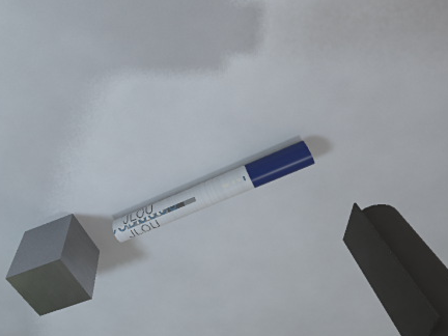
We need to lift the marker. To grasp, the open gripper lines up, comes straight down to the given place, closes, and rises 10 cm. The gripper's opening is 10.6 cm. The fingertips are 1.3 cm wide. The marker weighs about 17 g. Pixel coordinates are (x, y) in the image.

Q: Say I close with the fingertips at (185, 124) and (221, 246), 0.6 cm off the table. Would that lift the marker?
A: Yes.
